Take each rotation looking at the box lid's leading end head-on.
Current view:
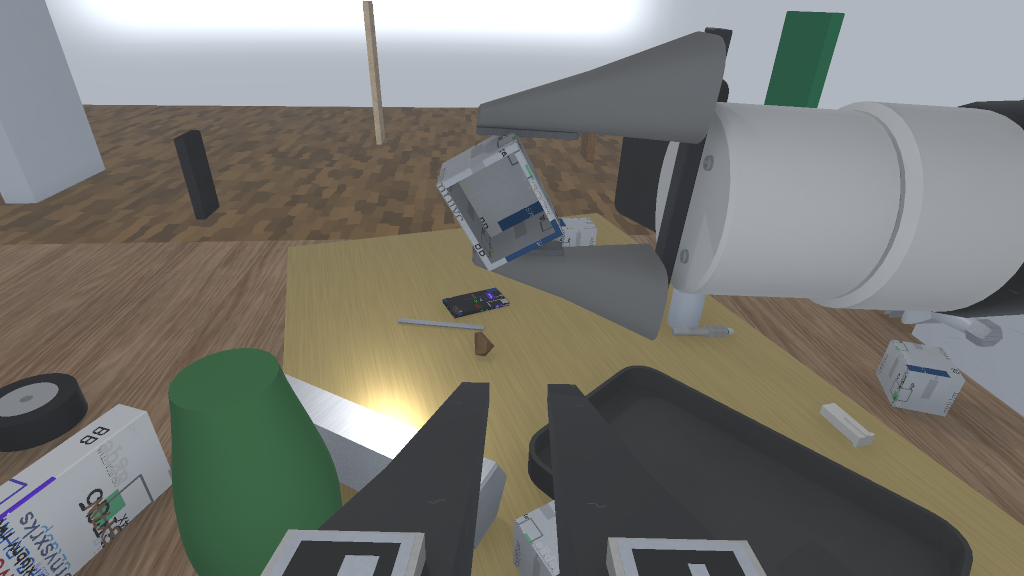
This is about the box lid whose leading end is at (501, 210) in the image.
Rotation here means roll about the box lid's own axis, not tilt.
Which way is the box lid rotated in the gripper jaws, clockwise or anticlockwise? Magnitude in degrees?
31° anticlockwise
